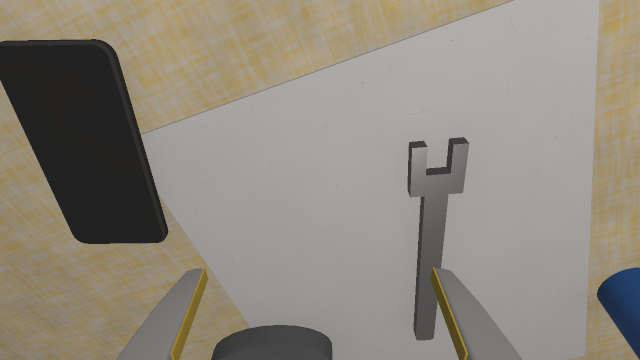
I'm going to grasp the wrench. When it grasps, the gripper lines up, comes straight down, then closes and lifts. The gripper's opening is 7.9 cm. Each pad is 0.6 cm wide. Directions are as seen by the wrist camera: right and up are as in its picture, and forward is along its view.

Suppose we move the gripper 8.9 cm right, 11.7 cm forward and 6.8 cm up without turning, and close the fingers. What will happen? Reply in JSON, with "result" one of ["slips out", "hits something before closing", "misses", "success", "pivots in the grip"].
{"result": "misses"}

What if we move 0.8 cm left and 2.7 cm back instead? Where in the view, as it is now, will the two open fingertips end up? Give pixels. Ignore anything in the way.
(145, 299) and (433, 299)

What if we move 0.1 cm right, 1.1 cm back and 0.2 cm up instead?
(199, 277) and (445, 277)

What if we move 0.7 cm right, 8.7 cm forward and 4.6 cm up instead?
(265, 158) and (397, 158)

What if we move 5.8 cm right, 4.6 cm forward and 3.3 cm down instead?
(358, 317) and (522, 317)

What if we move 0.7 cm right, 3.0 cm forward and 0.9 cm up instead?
(244, 235) and (425, 235)

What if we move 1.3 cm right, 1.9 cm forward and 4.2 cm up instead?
(253, 158) and (448, 158)

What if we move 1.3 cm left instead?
(168, 272) and (393, 272)

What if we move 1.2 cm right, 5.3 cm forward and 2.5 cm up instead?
(263, 196) and (421, 196)
